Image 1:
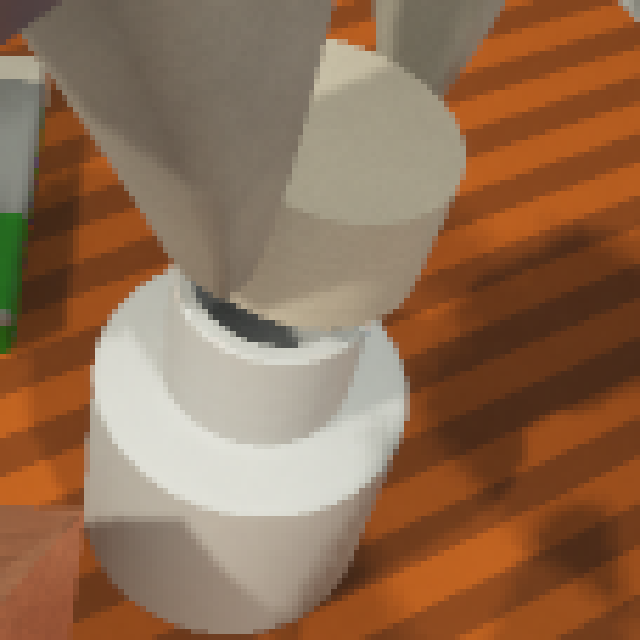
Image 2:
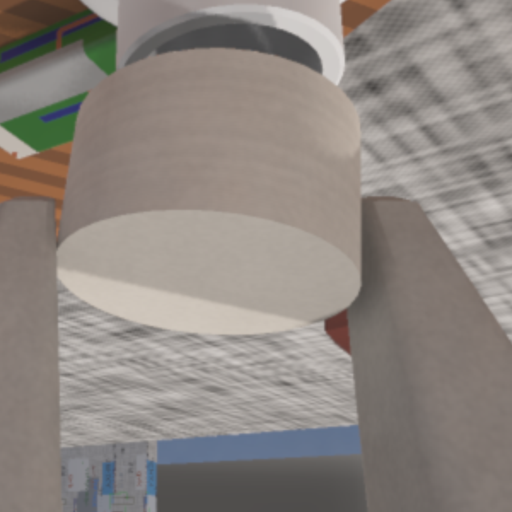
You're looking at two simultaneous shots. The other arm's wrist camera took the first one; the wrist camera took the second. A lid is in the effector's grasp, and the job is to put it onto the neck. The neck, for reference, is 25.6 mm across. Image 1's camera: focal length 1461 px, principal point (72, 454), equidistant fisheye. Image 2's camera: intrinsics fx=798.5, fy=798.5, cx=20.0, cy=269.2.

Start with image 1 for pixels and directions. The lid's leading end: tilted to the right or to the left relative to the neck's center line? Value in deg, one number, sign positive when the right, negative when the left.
-4
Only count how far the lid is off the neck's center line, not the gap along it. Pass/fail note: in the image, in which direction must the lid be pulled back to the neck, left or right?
Left
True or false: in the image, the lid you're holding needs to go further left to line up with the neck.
True
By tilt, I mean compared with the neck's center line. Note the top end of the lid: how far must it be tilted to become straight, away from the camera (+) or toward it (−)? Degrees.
-4°
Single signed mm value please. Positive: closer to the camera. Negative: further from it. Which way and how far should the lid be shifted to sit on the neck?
1.3
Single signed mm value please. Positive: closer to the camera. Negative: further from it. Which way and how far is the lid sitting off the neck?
-1.3
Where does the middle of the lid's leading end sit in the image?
(298, 232)
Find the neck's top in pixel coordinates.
(275, 278)
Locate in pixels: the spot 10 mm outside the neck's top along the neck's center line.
(287, 225)
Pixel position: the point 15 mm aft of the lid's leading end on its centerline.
(329, 142)
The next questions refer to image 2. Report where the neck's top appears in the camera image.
(226, 82)
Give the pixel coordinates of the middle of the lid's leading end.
(212, 136)
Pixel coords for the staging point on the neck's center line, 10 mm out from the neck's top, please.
(228, 158)
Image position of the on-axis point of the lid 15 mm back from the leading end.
(202, 257)
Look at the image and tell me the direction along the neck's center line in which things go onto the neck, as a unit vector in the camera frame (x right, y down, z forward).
[0.07, -0.93, 0.36]
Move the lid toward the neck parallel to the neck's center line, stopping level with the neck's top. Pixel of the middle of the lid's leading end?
(211, 78)
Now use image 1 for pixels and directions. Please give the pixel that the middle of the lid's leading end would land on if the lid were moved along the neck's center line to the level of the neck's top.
(288, 273)
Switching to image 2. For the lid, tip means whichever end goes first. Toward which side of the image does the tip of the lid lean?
Right
